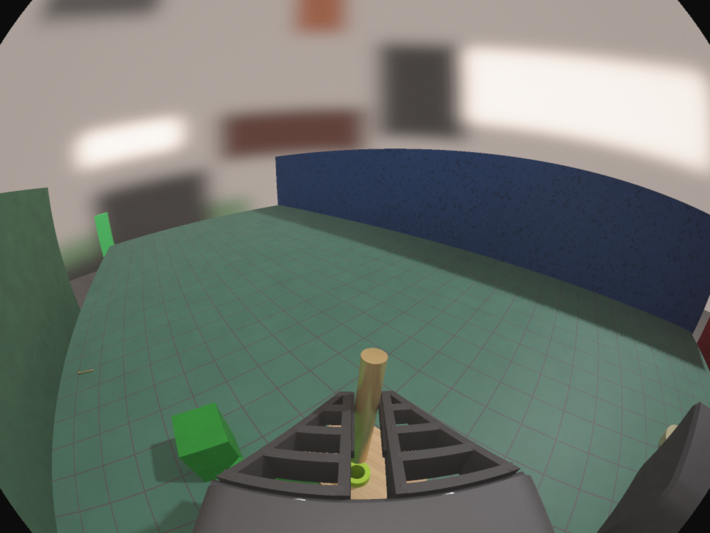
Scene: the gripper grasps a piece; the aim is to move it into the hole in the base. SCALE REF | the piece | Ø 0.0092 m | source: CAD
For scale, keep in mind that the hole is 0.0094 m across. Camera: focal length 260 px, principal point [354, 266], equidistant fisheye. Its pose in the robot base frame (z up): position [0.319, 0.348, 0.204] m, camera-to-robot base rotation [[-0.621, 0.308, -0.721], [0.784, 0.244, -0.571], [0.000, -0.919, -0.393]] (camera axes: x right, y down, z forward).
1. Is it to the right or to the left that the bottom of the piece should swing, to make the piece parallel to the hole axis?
right
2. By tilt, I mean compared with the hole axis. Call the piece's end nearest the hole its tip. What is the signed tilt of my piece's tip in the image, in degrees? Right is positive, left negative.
-4°
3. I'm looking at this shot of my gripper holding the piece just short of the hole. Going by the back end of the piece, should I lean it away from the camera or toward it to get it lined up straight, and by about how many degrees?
Toward the camera, 6°
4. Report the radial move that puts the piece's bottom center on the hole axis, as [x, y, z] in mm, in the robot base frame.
[-1.0, -1.3, 0.0]
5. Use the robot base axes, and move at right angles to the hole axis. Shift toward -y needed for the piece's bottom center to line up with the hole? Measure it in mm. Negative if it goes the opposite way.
1.3
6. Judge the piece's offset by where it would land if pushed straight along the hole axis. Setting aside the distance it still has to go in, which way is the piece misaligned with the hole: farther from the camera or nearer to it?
Nearer
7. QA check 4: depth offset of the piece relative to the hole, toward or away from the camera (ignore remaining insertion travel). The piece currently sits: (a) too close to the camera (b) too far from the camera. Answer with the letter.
a
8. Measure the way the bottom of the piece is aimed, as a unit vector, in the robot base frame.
[0.13, 0.01, -0.99]
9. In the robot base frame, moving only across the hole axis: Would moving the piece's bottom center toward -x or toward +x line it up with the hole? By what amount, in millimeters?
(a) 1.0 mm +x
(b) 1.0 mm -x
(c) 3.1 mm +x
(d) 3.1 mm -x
b
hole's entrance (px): [356, 471]
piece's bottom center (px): [357, 456]
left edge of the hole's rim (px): [348, 471]
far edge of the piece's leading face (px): [357, 449]
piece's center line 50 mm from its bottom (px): [369, 387]
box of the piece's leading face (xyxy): [348, 449, 367, 464]
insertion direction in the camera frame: [0.00, 0.92, 0.39]
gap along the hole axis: 26.1 mm
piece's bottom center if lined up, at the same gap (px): [357, 453]
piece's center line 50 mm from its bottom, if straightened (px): [358, 398]
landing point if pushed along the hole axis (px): [357, 474]
